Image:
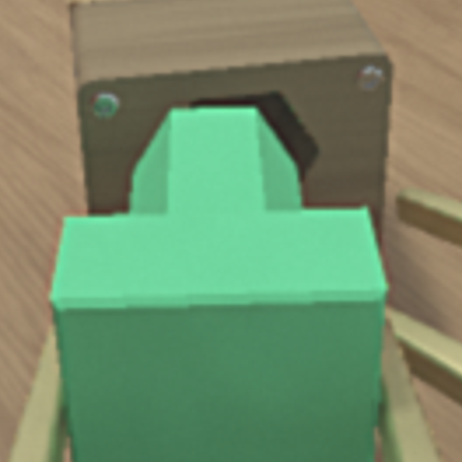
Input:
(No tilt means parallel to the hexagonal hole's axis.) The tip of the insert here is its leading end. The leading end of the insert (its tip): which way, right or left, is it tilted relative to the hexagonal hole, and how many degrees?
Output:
Right, 8°
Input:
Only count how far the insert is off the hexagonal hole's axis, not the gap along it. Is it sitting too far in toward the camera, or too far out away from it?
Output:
Too far in toward the camera
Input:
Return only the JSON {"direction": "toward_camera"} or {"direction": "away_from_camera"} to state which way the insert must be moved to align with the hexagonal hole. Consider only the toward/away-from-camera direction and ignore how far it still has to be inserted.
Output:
{"direction": "away_from_camera"}
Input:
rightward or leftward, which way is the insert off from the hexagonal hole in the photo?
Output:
leftward
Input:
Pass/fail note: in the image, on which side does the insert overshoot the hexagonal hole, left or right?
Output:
Left
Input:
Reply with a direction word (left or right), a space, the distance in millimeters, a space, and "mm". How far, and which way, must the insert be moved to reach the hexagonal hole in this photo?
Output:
right 5.2 mm
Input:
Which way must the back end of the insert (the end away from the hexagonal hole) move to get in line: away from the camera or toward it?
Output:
Away from the camera
